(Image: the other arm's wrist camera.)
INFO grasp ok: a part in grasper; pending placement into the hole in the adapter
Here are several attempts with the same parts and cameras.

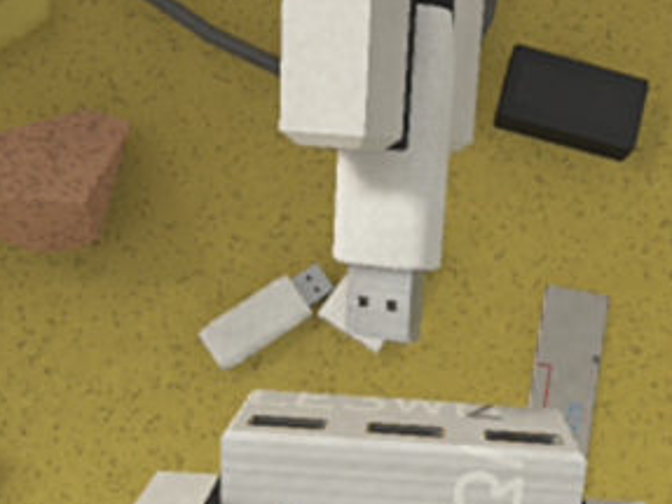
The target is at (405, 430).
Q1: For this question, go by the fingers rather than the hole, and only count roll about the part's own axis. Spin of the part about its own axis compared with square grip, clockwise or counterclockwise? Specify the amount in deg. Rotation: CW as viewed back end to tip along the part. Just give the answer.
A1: 0°
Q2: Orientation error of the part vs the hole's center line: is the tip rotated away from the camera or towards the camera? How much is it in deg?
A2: Towards, 3°
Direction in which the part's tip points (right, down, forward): [-0.07, 0.97, 0.22]

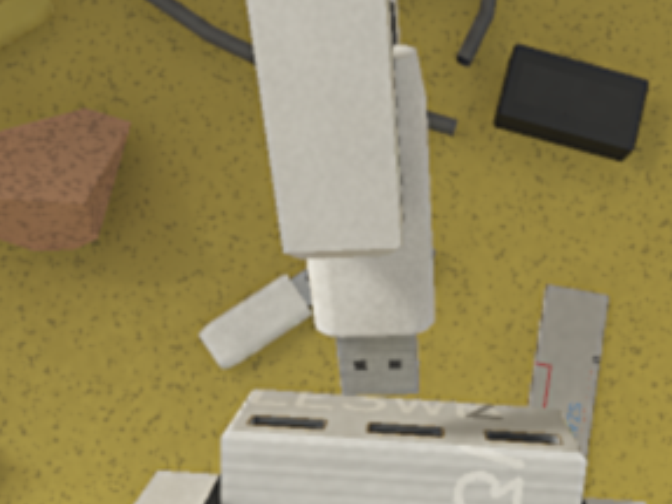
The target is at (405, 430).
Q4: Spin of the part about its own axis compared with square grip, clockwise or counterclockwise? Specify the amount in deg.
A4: Clockwise, 1°
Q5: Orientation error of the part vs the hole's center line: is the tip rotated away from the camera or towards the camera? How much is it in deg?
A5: Away, 17°
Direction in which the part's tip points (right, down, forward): [0.05, 0.84, 0.54]

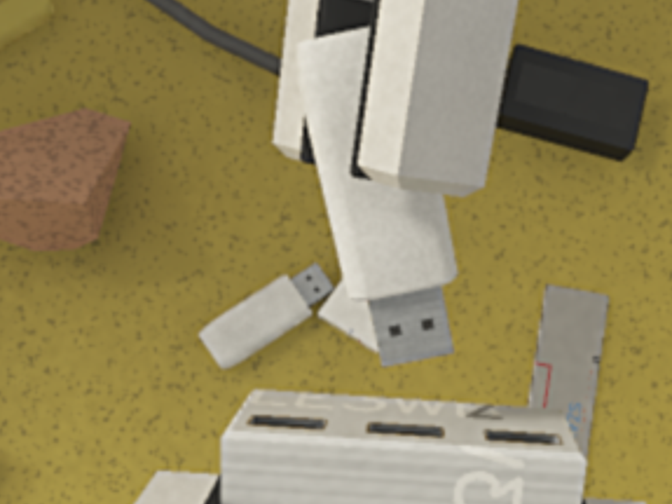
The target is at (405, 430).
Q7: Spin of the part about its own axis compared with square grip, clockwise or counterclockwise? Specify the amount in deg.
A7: Clockwise, 30°
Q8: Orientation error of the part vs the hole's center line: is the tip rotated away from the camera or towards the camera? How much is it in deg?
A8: Away, 4°
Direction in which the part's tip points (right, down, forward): [0.20, 0.92, 0.33]

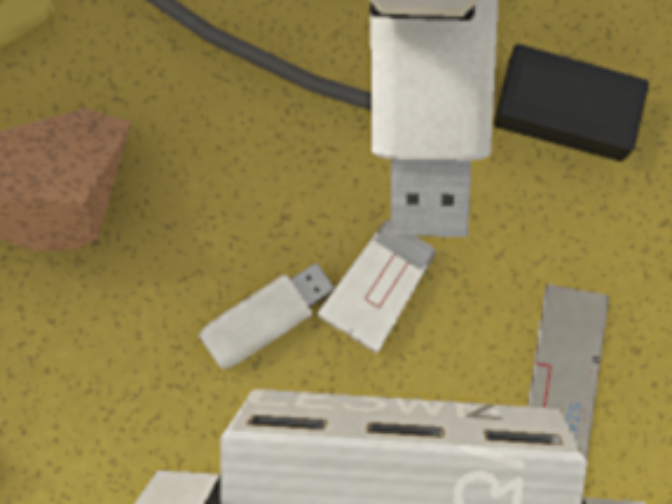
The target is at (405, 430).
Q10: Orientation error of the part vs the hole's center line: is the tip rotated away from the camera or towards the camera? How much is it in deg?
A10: Away, 7°
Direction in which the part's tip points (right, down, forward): [-0.02, 0.92, 0.39]

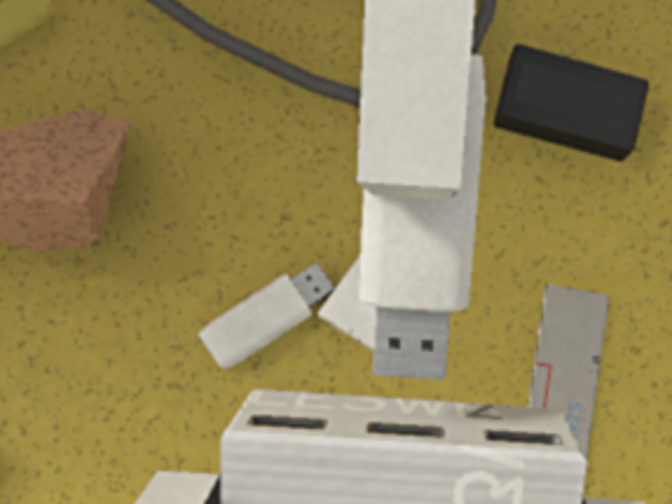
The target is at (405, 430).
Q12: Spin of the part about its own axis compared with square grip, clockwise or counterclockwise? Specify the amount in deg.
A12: 0°
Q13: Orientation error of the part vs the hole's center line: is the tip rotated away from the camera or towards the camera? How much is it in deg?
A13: 0°
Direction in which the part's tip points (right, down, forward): [-0.07, 0.96, 0.27]

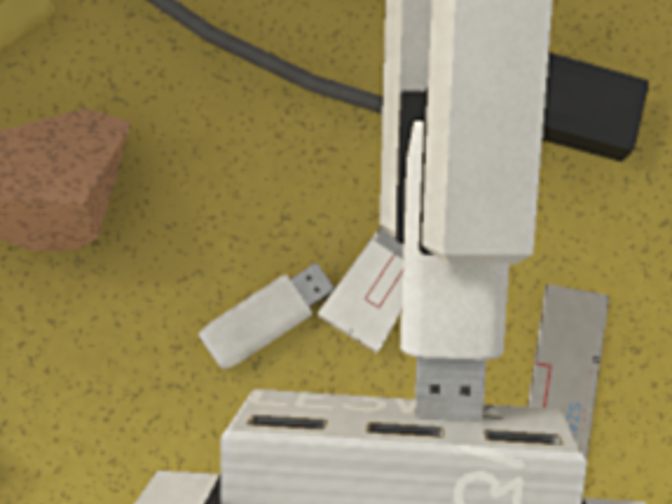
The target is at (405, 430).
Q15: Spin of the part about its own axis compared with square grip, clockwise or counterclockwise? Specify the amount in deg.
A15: Clockwise, 18°
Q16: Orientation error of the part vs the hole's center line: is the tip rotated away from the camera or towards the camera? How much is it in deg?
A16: 0°
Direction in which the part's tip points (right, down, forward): [-0.04, 0.96, 0.27]

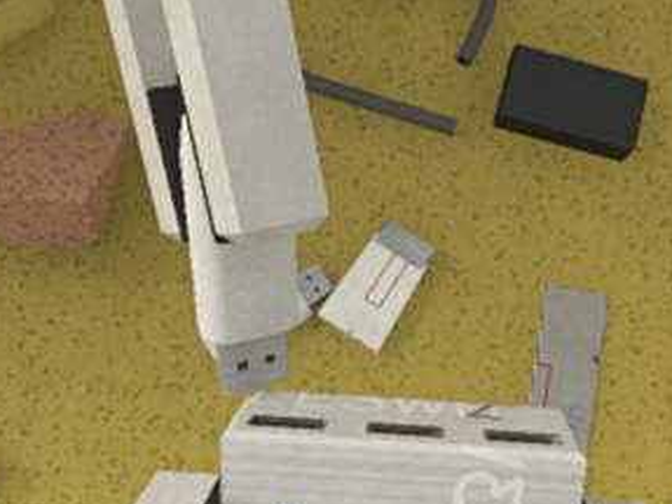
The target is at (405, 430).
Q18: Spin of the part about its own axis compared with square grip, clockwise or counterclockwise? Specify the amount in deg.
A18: Clockwise, 2°
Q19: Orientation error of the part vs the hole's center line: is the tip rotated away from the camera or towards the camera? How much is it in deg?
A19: Away, 16°
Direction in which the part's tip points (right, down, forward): [-0.05, 0.85, 0.53]

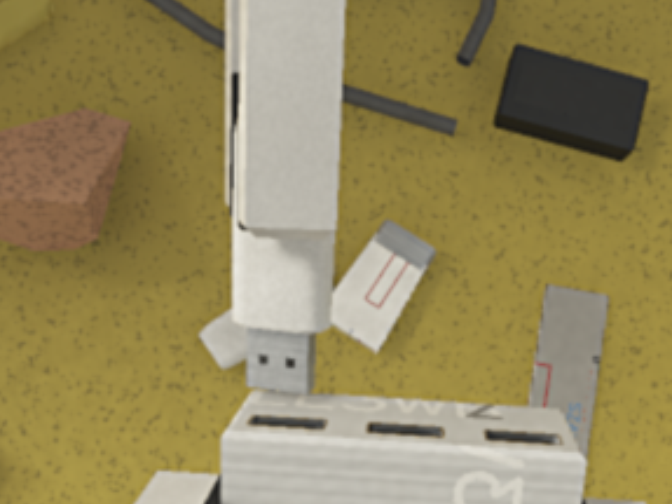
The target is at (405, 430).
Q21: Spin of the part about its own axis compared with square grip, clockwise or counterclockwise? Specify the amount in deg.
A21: Clockwise, 29°
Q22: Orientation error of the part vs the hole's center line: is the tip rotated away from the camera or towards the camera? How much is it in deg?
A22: 0°
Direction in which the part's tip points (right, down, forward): [-0.07, 0.96, 0.27]
